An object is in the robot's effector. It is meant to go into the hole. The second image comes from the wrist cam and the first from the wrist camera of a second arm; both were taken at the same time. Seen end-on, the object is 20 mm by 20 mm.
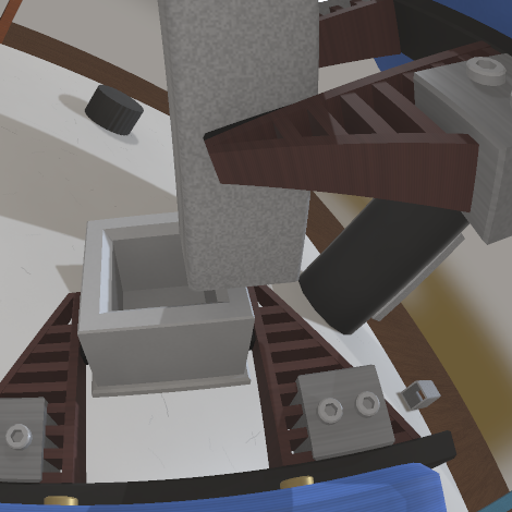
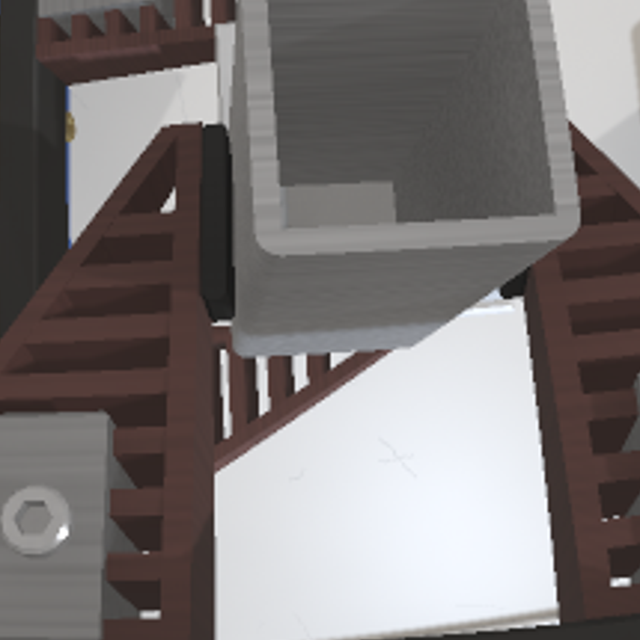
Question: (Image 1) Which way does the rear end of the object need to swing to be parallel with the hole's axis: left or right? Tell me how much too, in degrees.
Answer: 1 degree right
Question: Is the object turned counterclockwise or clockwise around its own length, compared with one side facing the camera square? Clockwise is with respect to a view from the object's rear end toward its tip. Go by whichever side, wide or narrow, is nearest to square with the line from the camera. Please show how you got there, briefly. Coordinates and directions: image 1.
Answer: Across its tip, its midline runs from [183, 258] to [285, 249]
Square to the camera, that would run from [183, 251] to [287, 255]
So it's rolled about 13° counterclockwise
So: Counterclockwise
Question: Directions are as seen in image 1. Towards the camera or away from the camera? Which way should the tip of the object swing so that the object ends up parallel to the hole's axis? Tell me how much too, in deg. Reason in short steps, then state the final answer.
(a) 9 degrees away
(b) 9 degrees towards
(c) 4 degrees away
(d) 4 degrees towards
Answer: Tip at [235, 253]
30 mm back along its center line: [235, 96]
If it were straight, that would be at [243, 106]
The difference has a component of 11.8 px away from the camera
At about 2.64 px/mm, that's 11.8 / 2.64 = 4.5 mm
Its rear end leans asin(4.5 / 30) = 9° that way, so its tip points towards the camera
So: a
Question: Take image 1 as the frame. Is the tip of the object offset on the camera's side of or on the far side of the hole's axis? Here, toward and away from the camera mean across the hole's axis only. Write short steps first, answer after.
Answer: Image 1: tip at [235, 253], hole at [160, 261]
Image 2: tip at [321, 260], hole at [363, 142]
Let g be the gap along the axis, d the offset away from image 1's camera, and s the offset to the right in image 1
s ≈ 15.0 mm
In image 1 it looks 0.3 mm out along the axis: 0.71 g + 0.7 d - 0.09 s = 0.3
In image 2 it looks -5.1 mm across the axis (right is positive): 1.0 d - 0.09 s = -5.1
Solving: g = 6.0 mm, d = -3.8 mm
So: Camera's side
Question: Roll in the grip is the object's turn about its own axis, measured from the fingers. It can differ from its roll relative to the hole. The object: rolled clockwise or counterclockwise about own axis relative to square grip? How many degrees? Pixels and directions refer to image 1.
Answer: 0 degrees
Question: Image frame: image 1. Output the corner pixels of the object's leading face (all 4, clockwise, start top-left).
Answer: [178, 230], [271, 222], [301, 281], [189, 292]
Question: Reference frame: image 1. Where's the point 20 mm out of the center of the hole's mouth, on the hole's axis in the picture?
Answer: [152, 181]
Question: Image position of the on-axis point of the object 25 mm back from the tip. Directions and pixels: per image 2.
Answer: [351, 203]
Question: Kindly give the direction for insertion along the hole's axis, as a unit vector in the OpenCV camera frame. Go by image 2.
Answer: [0.14, 0.30, 0.95]
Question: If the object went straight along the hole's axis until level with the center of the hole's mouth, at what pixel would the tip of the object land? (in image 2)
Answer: [324, 270]
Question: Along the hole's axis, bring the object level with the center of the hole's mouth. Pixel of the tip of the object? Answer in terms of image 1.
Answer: [233, 274]
